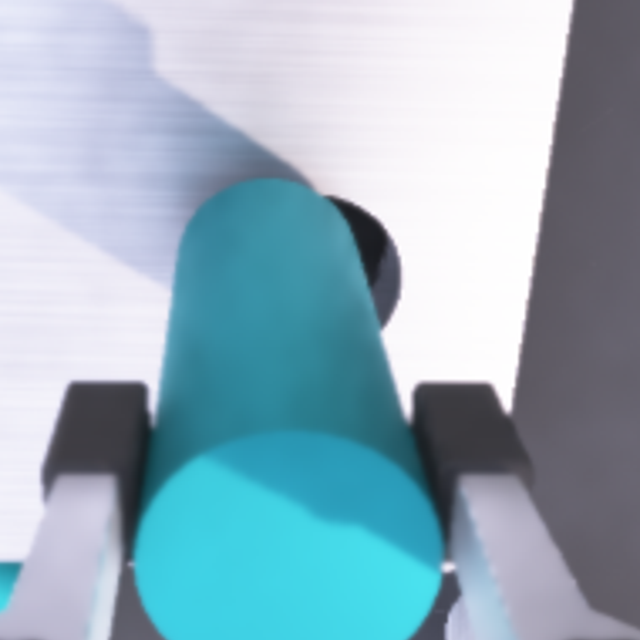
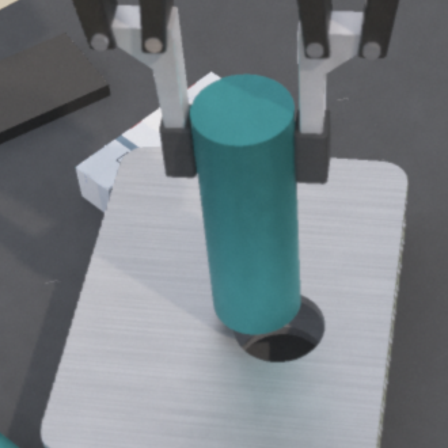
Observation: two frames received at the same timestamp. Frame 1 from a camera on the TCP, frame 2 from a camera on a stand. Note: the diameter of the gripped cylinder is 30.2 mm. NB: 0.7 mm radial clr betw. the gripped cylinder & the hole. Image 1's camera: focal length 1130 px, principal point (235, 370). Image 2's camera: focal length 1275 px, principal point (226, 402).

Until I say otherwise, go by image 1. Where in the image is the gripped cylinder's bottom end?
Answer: (266, 266)
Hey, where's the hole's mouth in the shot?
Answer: (311, 282)
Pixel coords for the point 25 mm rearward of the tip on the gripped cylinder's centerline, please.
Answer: (271, 325)
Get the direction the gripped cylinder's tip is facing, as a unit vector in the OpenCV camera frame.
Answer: [0.00, -0.43, 0.90]
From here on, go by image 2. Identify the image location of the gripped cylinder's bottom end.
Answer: (256, 300)
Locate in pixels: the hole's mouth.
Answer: (279, 326)
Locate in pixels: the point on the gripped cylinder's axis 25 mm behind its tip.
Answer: (253, 250)
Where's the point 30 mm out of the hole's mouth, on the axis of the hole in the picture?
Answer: (275, 268)
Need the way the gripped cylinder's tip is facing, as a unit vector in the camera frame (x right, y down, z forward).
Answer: [0.07, 0.58, 0.81]
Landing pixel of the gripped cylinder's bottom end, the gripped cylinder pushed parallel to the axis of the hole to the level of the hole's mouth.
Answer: (257, 312)
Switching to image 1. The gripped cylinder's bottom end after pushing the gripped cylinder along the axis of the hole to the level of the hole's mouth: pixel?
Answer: (265, 253)
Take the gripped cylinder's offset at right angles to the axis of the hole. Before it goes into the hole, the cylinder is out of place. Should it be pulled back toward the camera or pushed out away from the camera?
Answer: Pushed out
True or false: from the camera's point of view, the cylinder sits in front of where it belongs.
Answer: True
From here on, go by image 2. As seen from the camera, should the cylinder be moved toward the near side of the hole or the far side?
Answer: near
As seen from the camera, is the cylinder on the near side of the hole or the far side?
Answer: far
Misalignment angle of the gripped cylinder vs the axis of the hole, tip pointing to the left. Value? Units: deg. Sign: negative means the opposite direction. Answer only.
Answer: 0.0
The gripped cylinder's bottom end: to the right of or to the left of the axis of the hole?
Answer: left
